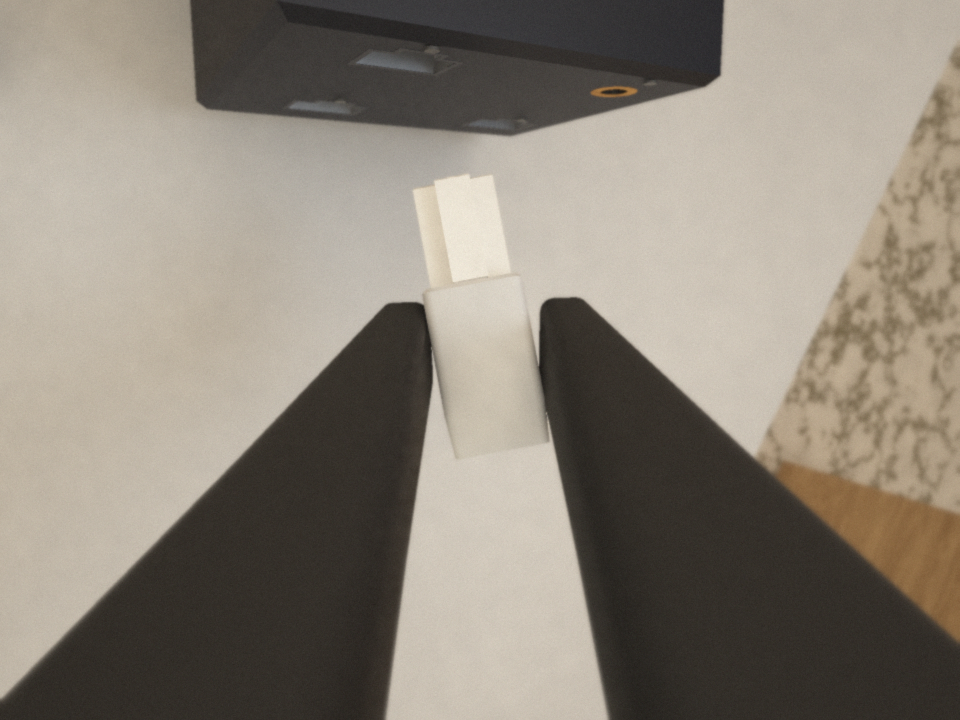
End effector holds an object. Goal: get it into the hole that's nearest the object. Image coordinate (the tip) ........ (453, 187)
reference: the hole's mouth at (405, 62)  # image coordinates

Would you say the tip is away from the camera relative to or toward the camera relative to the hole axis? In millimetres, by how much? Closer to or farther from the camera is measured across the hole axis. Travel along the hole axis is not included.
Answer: away, 4.5 mm
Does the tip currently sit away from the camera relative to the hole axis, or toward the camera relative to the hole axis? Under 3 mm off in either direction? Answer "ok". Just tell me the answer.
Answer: away
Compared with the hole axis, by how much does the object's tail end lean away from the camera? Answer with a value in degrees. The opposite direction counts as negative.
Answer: -12
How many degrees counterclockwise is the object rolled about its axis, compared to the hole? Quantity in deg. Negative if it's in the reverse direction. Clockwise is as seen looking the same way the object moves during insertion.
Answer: 30
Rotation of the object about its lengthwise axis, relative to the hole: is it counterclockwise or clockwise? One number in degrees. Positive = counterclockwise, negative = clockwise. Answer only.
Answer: 30
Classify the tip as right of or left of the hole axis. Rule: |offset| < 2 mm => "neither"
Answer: right
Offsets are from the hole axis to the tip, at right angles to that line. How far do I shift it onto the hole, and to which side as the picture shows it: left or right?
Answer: 6.7 mm to the left
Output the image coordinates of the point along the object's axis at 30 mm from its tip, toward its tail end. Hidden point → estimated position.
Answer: (490, 386)
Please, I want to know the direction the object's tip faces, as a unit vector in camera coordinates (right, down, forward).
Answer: [-0.18, -0.98, 0.04]
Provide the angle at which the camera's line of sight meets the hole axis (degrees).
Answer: 76 degrees
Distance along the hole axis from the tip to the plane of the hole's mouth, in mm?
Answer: 16.3 mm
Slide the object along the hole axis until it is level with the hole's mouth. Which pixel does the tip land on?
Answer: (452, 71)
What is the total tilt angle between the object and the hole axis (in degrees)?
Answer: 15 degrees
